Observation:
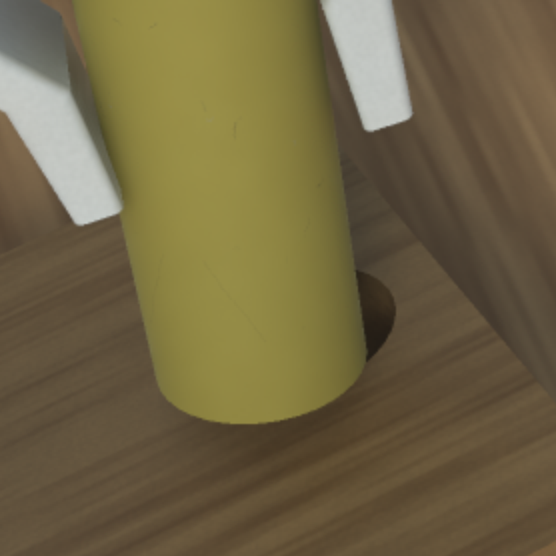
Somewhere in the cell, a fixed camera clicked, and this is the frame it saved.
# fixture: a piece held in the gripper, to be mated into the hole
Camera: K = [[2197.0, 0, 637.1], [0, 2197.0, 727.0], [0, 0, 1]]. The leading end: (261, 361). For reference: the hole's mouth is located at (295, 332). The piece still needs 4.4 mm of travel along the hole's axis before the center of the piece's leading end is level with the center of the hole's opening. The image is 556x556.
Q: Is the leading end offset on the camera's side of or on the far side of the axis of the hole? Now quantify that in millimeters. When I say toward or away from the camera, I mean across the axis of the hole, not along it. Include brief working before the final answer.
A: Leading end at (261, 361), hole at (295, 332)
Gap along the axis ≈ 4.4 mm
Pushed straight in, it lands at (271, 385)
Its miss has a component of 40.2 px towards the camera
Scale that way ≈ 4.08 px/mm
Offset = 40.2 / 4.08 = 9.9 mm
So: camera's side, 9.9 mm

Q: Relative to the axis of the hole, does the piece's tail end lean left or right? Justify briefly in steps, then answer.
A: Leading end at (261, 361)
50 mm back along its center line: (201, 28)
If it were straight, that would be at (130, 50)
The difference has a component of 73.9 px right
At about 8.04 px/mm, that's 73.9 / 8.04 = 9.2 mm
Its tail end leans asin(9.2 / 50) = 11° that way, so its leading end points left
So: right

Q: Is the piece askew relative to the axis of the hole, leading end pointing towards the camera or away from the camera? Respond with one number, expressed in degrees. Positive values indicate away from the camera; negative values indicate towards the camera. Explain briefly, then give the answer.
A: If it were straight, the piece would be seen about 55° from end-on
It's seen about 56° from end-on
Its tail end leans 56 - 55 = 1° away from the camera, so its leading end points towards the camera
So: -1
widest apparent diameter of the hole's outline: 208 px
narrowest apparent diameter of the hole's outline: 120 px
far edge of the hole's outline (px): (272, 278)
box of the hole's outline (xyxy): [196, 267, 395, 401]
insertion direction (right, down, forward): [0.20, 0.65, 0.73]
